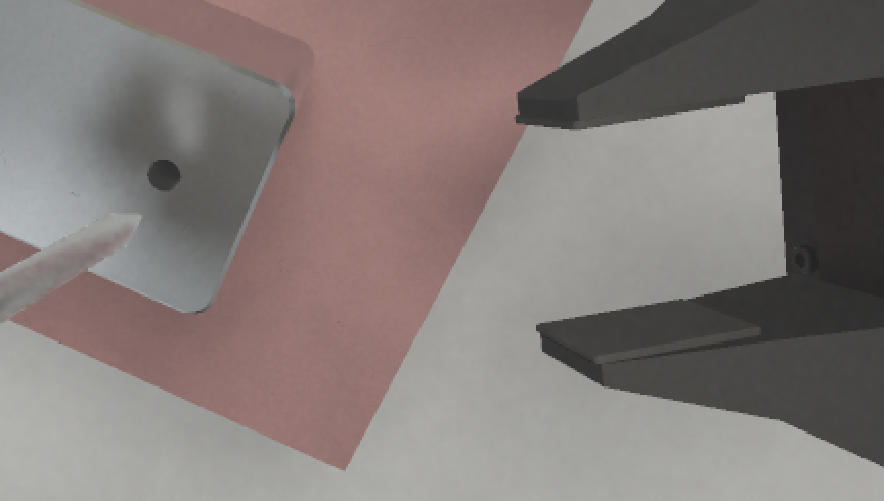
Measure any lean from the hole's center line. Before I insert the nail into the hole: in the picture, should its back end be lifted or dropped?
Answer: Dropped

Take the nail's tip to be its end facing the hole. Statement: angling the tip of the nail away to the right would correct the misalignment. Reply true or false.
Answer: false

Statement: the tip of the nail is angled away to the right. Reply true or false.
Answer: true

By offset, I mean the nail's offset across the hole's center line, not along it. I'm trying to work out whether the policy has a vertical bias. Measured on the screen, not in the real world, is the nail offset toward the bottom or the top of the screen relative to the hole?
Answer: Bottom
